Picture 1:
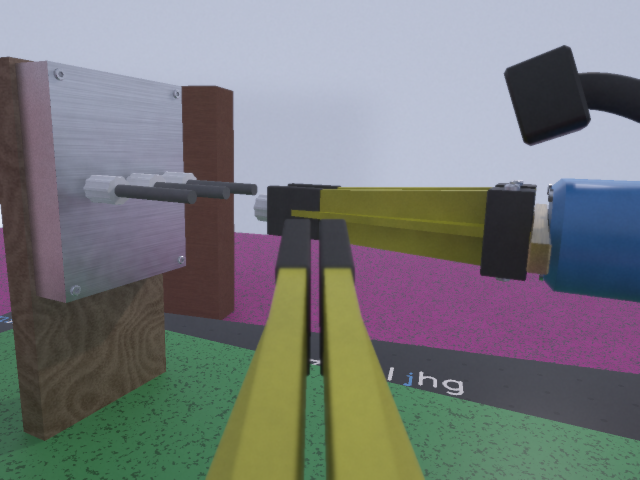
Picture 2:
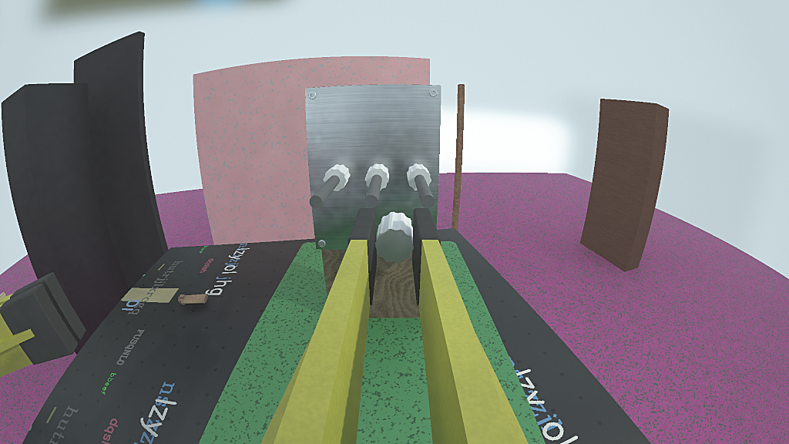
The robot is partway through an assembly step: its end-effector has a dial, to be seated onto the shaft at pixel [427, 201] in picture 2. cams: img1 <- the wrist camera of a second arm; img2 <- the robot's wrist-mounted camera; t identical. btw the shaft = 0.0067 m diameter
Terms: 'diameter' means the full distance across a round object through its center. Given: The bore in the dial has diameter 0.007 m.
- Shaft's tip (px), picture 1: (254,189)
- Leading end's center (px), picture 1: (261,207)
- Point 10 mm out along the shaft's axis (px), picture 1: (269,190)
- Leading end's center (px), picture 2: (395,227)
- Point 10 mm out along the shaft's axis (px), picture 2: (430,208)
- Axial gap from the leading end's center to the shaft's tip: 0.015 m
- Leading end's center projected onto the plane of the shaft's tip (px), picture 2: (395,216)
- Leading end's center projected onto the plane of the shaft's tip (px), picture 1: (239,205)
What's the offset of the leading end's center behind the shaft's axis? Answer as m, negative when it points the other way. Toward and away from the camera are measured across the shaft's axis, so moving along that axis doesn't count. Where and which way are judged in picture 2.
0.005
